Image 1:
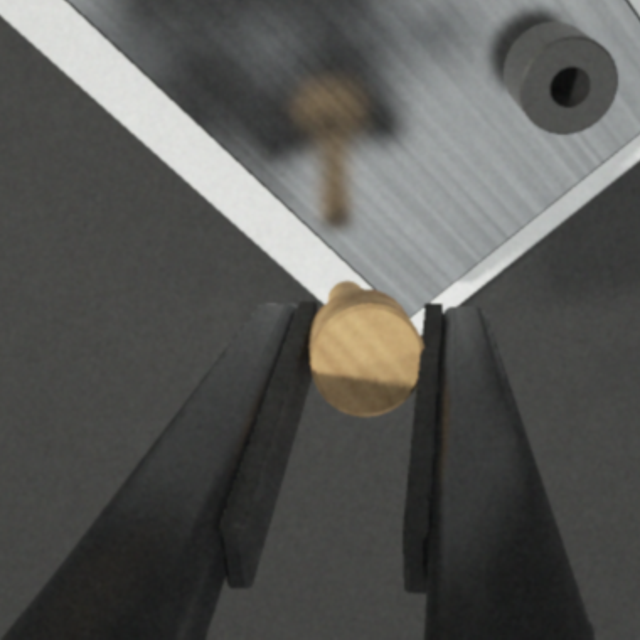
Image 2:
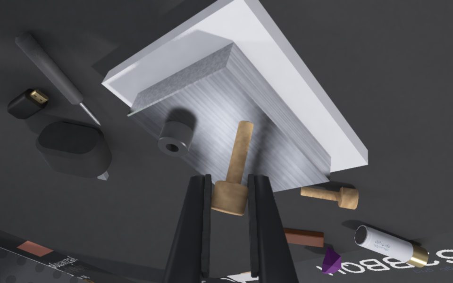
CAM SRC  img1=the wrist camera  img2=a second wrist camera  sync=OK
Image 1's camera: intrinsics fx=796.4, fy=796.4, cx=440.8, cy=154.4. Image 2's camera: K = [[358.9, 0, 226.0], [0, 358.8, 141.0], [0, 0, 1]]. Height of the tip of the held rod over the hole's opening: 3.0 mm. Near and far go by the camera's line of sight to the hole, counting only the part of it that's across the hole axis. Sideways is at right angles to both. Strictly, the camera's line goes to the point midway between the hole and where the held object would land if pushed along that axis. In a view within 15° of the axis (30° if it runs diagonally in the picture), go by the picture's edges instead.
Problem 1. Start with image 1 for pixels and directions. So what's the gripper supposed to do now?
Tilt the held rod's back end 9.2 degrees left and 18.3 degrees away from the camera, pivoting on its leading end. Move the held rod 42 mm right and 14 mm toward the camera. Then push it straight in.
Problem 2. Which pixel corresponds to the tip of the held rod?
[346, 298]
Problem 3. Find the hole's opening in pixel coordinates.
[570, 87]
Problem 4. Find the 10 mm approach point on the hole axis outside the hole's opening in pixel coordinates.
[595, 109]
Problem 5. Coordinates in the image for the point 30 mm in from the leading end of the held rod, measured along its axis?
[366, 354]
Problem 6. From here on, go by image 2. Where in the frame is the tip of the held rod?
[246, 123]
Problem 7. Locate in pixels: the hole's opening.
[172, 147]
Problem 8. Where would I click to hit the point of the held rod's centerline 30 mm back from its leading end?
[228, 203]
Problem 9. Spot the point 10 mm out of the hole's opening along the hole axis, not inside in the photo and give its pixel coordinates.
[165, 166]
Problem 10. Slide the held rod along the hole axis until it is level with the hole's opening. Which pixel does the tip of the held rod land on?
[247, 117]
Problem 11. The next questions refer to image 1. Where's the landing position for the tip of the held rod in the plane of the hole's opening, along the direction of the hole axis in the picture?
[345, 288]
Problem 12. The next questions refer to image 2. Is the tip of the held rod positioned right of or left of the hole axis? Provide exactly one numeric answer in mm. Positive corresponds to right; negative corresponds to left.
+25
